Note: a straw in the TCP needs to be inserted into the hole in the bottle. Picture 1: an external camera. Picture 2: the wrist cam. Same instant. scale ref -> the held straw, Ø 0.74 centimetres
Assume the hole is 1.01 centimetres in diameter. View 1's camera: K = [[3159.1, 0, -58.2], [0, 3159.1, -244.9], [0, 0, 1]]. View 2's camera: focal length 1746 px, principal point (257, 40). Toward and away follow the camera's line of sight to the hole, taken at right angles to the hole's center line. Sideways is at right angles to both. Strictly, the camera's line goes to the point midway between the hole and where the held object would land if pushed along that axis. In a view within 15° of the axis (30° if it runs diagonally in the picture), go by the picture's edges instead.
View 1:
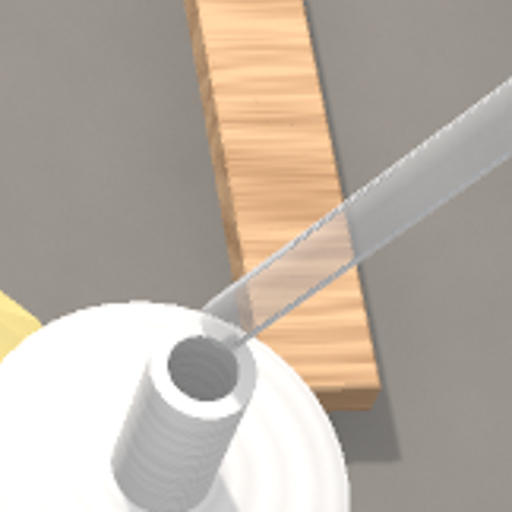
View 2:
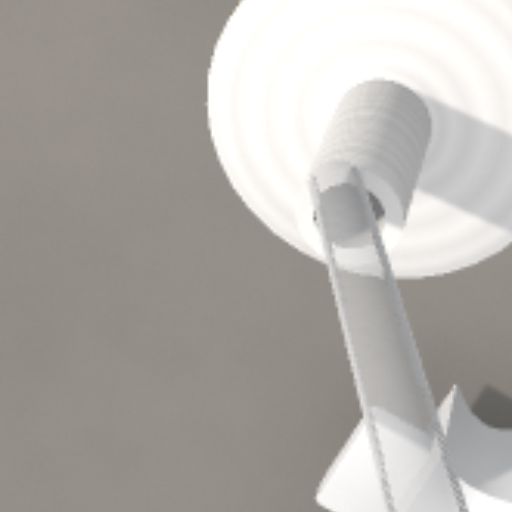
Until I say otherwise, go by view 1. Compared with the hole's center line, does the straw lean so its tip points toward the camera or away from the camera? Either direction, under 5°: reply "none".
none

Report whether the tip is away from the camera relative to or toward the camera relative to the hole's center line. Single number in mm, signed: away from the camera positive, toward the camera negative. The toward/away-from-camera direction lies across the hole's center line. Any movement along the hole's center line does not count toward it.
6.2

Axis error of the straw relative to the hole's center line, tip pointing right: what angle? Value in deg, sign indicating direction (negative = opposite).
-16

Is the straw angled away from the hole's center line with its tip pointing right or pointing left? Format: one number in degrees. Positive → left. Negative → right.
16

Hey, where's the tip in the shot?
(224, 324)

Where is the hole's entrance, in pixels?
(203, 368)

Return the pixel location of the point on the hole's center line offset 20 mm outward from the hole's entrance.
(232, 299)

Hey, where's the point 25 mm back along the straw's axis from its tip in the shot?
(308, 263)

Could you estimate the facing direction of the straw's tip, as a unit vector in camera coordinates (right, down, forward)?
[-0.38, 0.47, 0.80]

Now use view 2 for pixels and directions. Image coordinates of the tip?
(336, 184)

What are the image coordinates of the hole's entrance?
(349, 216)

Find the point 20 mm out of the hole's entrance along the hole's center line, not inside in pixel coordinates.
(323, 287)

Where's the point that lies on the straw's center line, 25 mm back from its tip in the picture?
(358, 264)

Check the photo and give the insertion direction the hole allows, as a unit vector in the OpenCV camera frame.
[0.21, -0.36, 0.91]

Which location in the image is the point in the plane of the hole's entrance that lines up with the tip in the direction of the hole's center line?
(339, 176)

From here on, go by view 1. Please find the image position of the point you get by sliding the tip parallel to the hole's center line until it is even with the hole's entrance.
(220, 333)

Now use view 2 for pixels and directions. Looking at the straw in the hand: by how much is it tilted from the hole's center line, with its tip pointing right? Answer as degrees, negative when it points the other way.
-14

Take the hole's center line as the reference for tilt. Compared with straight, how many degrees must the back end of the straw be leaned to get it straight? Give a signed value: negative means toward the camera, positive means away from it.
+8°

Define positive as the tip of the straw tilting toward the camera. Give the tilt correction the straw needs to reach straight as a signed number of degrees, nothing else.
8
